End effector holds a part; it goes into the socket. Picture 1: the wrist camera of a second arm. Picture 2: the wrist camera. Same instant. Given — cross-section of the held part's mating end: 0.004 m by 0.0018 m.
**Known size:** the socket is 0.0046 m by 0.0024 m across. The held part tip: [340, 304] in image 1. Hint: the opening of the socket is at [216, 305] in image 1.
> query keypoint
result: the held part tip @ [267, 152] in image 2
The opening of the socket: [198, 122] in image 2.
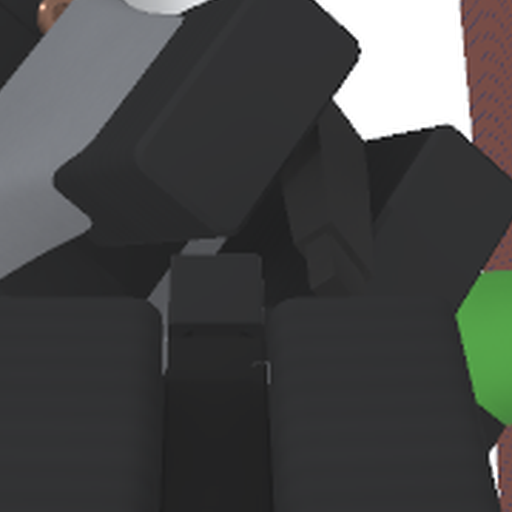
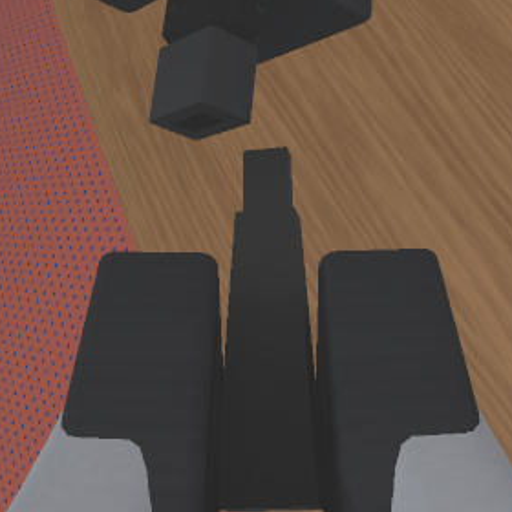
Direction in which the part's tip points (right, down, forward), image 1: [0.00, 0.25, -0.97]
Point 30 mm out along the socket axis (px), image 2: [156, 482]
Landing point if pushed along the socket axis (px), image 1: [340, 308]
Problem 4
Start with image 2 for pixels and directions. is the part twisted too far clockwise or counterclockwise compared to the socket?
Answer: clockwise
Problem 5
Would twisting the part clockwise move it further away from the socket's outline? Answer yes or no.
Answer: Yes
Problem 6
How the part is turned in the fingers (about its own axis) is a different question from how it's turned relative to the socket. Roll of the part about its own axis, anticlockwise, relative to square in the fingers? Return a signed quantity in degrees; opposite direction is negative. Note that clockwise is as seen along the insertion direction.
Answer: 12
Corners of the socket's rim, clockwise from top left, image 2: [171, 123], [204, 112], [226, 121], [193, 132]
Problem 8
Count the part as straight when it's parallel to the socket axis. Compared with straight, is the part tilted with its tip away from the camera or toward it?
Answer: It's tilted with its tip away from the camera.
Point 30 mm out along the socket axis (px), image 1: [215, 82]
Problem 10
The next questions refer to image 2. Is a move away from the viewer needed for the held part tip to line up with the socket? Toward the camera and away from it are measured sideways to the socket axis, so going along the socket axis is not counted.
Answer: No
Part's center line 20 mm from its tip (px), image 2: [269, 374]
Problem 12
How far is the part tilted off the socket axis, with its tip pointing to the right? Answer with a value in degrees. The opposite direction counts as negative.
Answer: -5
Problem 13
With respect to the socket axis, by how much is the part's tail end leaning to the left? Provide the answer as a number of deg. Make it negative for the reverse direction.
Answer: -5
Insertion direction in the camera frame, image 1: [0.01, 0.37, -0.93]
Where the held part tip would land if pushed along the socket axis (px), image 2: [267, 148]
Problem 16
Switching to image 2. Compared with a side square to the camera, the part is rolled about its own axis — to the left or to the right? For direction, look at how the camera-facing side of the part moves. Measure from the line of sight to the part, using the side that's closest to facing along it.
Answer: Left
